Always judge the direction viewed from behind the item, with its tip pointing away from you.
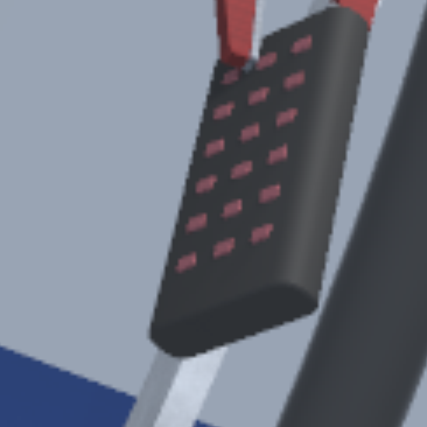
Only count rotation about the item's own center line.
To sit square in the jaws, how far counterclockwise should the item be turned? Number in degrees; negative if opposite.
-26
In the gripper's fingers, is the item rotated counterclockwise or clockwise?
Counterclockwise
